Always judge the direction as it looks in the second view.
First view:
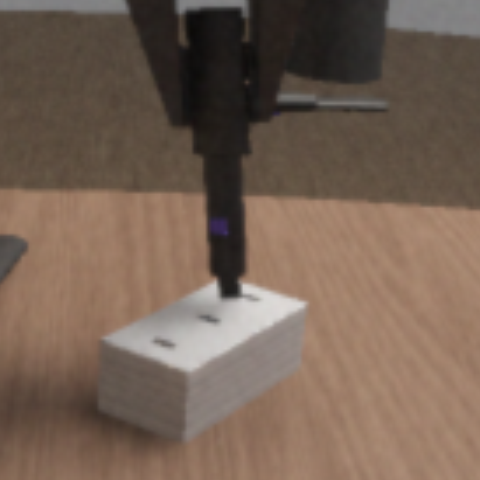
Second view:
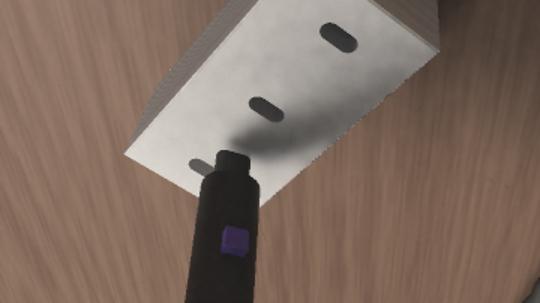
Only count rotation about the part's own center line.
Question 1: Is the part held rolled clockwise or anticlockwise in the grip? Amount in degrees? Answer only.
24° clockwise
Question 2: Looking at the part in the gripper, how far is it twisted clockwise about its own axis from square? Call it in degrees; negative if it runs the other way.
24
